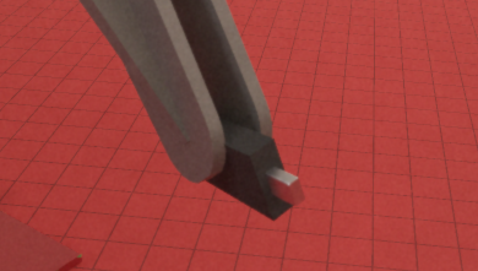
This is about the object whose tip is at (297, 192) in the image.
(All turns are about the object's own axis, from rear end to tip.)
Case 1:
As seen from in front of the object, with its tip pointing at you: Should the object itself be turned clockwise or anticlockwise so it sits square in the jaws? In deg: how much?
16° clockwise
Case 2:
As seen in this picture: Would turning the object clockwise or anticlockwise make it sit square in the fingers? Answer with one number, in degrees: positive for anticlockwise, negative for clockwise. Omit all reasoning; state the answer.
-16
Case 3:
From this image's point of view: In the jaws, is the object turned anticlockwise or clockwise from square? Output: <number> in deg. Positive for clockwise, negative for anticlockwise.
-16
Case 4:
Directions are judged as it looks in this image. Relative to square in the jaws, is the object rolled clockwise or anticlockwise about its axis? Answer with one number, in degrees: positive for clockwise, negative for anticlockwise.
-16
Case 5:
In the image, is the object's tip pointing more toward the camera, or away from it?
toward
